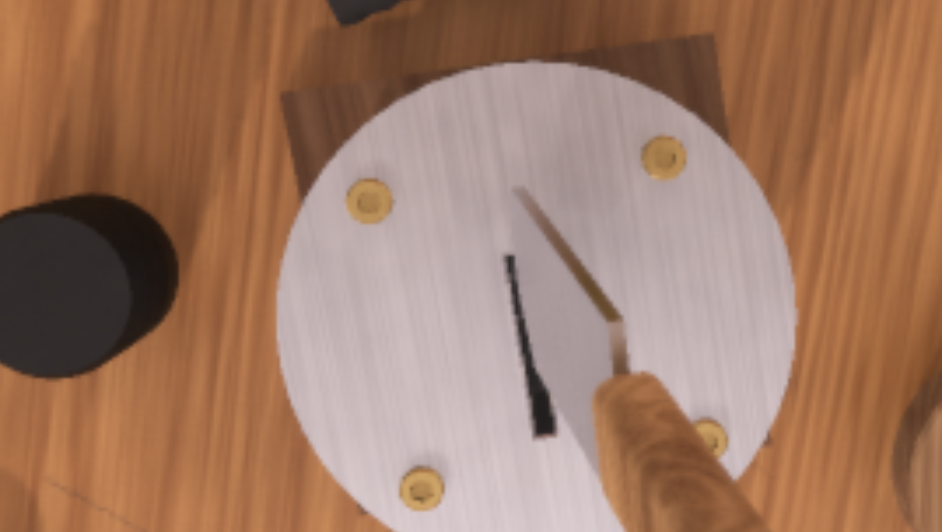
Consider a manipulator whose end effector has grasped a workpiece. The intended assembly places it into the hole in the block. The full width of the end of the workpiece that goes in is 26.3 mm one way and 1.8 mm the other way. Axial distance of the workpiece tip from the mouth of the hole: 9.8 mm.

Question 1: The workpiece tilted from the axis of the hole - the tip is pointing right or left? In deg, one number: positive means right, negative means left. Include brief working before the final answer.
Tip at (517,260)
50 mm back along its center line: (604,394)
If it were straight, that would be at (519,304)
The difference has a component of 82.9 px right
At about 8.89 px/mm, that's 82.9 / 8.89 = 9.3 mm
Its back end leans asin(9.3 / 50) = 11° that way, so its tip points left
Answer: -11
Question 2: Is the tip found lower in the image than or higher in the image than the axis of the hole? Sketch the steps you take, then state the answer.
Tip at (517,260), hole at (530,345)
Gap along the axis ≈ 9.8 mm
Pushed straight in, it lands at (517,254)
Its miss has a component of 91.7 px up in the image
Scale that way ≈ 6.74 px/mm
Offset = 91.7 / 6.74 = 13.6 mm
Answer: higher
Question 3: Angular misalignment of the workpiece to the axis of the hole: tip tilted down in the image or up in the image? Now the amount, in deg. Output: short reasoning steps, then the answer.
Tip at (517,260)
50 mm back along its center line: (604,394)
If it were straight, that would be at (519,304)
The difference has a component of 94.6 px down in the image
At about 8.72 px/mm, that's 94.6 / 8.72 = 10.8 mm
Its back end leans asin(10.8 / 50) = 12° that way, so its tip points up in the image
Answer: up, 12°
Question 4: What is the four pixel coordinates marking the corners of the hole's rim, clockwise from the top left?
(505,256), (525,253), (555,433), (536,436)
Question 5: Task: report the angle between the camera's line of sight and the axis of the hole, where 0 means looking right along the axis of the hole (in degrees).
9°
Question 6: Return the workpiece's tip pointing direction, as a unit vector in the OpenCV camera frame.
[-0.33, -0.36, 0.87]
